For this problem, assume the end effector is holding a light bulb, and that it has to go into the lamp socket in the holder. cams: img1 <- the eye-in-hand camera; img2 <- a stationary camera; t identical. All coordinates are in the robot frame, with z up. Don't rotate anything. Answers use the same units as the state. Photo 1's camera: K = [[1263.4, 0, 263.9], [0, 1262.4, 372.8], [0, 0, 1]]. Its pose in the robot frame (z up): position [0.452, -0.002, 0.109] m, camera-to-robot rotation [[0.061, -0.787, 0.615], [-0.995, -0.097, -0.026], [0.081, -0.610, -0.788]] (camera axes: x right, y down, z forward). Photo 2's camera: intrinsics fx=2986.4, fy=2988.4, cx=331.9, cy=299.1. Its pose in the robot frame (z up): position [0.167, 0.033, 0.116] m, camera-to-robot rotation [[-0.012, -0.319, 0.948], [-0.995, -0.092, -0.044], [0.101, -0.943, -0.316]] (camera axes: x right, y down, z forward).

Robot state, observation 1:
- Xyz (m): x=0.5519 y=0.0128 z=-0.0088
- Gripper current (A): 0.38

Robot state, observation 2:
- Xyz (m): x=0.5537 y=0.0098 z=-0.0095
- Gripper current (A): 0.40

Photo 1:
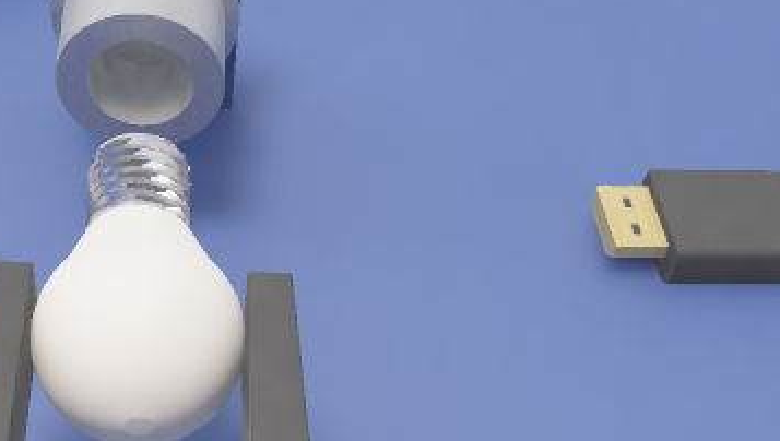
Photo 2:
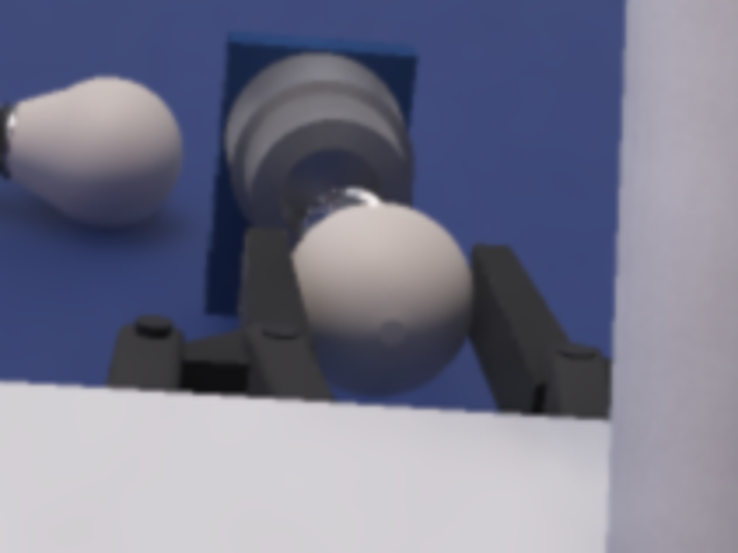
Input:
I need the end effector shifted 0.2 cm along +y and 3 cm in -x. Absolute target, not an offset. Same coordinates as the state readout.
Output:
x=0.5237 y=0.0118 z=-0.0095

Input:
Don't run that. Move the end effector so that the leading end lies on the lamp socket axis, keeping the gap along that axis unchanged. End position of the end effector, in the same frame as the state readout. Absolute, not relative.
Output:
x=0.5537 y=0.0105 z=-0.0099

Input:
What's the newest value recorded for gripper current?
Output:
0.40 A
